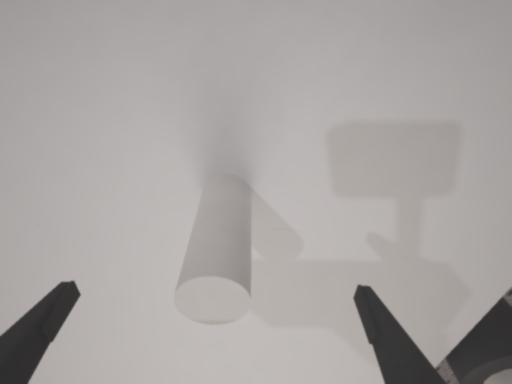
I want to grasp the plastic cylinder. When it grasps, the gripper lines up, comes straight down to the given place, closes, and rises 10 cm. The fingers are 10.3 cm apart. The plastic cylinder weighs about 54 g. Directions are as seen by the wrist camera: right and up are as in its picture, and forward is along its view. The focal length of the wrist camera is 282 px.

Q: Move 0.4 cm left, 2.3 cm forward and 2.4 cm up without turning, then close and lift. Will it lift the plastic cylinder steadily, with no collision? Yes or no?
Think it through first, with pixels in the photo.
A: Open fingertips: (102, 217) and (329, 221)
Their height above the table: 5.0 cm
Way in: clear.
The fingers overlap it by 2.9 cm from their tips.
They meet a corner or a slope.
That's too steep for friction to hold.
Answer: No

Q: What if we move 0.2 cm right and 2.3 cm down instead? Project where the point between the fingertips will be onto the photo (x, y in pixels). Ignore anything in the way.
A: (223, 350)

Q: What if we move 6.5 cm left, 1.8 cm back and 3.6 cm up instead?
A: (0, 192)

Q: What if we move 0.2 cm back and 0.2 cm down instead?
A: (217, 296)

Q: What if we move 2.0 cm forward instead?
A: (224, 274)
